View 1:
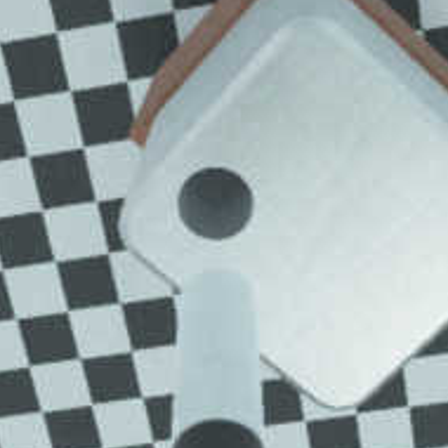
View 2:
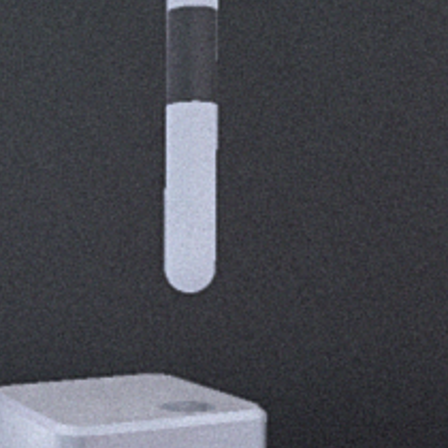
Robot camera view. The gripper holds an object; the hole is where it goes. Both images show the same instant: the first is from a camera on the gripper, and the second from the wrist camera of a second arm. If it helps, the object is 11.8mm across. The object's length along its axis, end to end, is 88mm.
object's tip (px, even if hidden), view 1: (217, 287)
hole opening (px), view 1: (215, 204)
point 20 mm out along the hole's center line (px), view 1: (210, 243)
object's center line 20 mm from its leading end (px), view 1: (217, 355)
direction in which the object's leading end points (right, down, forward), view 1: [-0.01, -0.51, 0.86]
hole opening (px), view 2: (187, 406)
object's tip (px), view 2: (189, 291)
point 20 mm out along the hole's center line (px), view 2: (188, 324)
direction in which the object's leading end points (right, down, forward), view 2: [0.00, 1.00, 0.08]
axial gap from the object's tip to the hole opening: 27.3 mm
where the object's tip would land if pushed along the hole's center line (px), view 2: (189, 402)
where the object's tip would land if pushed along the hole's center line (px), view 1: (223, 229)

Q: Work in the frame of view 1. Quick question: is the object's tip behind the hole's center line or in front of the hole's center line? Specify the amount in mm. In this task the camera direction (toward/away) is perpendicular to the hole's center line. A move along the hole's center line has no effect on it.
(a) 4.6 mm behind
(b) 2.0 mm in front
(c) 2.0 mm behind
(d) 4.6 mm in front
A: a

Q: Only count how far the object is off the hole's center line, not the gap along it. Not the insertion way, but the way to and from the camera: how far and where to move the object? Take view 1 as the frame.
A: 4.6 mm closer to the camera

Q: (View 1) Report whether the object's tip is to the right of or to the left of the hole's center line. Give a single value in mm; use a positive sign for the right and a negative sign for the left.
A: 1.9

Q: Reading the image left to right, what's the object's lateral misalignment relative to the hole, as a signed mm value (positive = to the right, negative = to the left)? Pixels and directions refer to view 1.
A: +1.9 mm

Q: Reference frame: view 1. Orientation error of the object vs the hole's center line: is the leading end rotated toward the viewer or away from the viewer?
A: toward

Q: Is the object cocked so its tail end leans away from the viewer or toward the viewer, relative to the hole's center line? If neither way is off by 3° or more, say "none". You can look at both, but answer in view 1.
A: away
